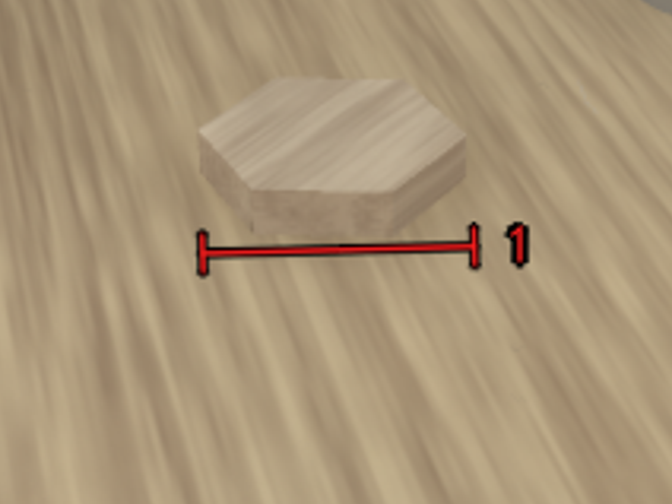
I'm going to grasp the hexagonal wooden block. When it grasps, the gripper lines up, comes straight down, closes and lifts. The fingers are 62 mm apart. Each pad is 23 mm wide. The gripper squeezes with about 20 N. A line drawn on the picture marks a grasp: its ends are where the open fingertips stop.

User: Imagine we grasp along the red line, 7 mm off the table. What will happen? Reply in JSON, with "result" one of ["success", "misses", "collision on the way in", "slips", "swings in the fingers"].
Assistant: {"result": "misses"}
